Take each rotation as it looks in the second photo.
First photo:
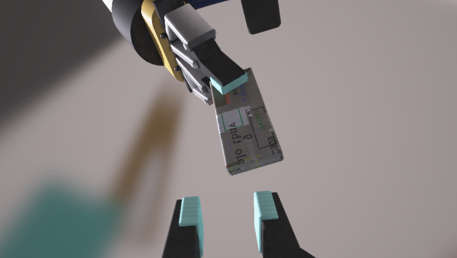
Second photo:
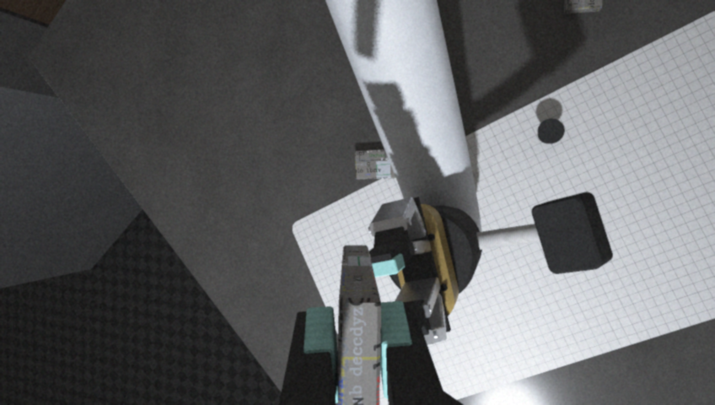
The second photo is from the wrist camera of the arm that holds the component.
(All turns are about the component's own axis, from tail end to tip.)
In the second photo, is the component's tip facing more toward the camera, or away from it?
Away
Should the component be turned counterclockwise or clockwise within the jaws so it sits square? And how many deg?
4.6° counterclockwise
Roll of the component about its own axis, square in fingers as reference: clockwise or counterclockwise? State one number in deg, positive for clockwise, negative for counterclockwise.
4.6
